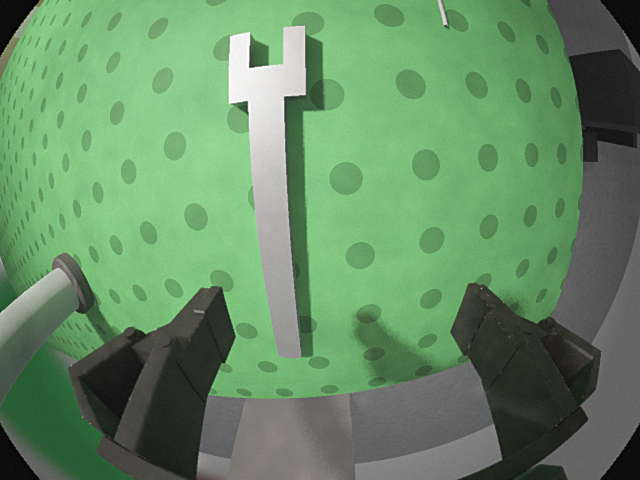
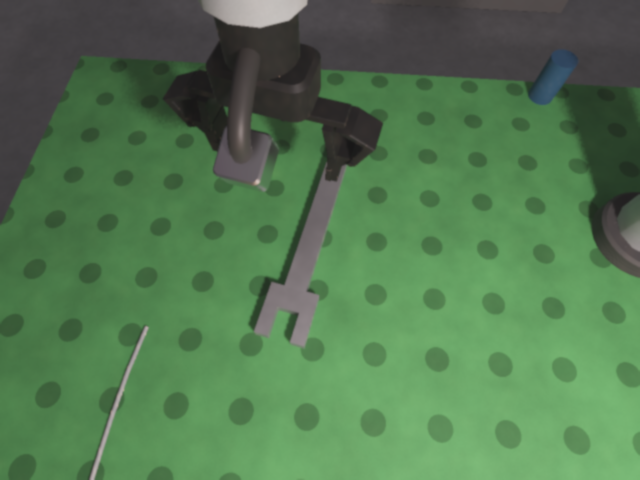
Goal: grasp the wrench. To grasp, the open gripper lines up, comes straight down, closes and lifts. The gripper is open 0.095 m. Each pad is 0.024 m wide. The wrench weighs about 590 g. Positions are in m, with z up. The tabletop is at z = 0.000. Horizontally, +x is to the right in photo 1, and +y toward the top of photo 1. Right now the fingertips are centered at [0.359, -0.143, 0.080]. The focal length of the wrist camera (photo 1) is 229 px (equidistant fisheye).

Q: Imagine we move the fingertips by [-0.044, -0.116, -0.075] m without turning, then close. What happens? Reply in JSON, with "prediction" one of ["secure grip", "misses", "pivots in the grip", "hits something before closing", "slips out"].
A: {"prediction": "pivots in the grip"}

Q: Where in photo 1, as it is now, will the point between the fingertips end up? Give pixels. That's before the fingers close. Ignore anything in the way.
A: [286, 355]

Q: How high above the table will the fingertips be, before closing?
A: 0.005 m

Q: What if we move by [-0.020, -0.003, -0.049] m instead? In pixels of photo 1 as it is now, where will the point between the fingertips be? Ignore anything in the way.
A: [305, 263]

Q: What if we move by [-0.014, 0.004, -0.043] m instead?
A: [315, 258]

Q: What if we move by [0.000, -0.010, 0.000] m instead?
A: [347, 335]

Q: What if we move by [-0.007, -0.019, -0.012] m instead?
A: [330, 331]

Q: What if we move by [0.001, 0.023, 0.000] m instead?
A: [357, 264]

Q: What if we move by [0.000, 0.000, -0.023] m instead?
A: [345, 285]

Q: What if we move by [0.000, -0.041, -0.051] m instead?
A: [337, 313]
